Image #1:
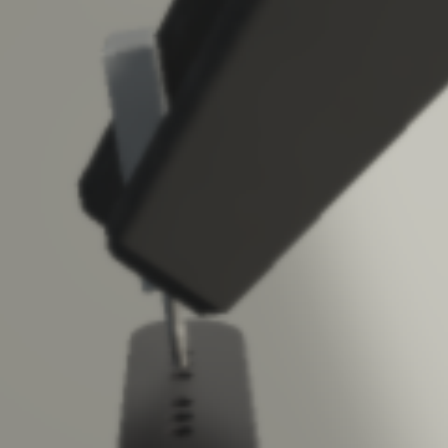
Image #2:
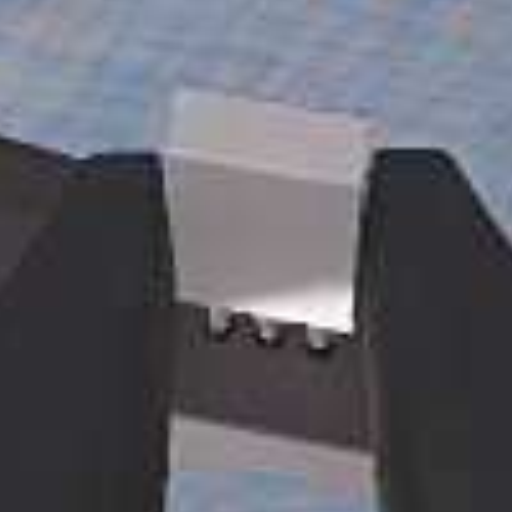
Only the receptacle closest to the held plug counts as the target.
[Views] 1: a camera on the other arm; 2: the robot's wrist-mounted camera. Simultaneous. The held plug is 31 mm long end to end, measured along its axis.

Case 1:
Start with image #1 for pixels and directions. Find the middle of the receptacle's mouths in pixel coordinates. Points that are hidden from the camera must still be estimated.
(180, 363)
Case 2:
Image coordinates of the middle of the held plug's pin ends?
(181, 352)
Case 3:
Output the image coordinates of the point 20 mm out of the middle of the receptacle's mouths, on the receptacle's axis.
(180, 160)
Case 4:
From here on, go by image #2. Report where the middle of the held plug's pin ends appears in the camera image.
(269, 330)
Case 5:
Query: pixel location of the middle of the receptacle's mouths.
(270, 333)
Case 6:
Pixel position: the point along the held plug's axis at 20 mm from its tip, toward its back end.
(268, 211)
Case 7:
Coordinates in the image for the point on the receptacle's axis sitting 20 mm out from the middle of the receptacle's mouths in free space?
(270, 265)
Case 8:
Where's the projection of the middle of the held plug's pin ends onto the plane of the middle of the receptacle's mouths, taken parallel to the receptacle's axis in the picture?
(269, 333)
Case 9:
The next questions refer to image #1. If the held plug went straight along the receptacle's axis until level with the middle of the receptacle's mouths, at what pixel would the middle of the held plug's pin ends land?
(181, 363)
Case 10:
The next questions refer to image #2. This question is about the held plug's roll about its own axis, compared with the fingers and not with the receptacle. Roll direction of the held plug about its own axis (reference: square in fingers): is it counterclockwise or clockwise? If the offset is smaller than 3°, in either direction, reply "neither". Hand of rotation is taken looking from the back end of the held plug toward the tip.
clockwise
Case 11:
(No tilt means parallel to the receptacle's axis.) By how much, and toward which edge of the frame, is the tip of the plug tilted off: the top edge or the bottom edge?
9° toward the bottom edge
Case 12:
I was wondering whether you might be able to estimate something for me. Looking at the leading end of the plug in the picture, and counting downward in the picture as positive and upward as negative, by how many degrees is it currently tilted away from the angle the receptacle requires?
+9°
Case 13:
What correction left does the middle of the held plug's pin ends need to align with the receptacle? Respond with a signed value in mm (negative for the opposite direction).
-0.1
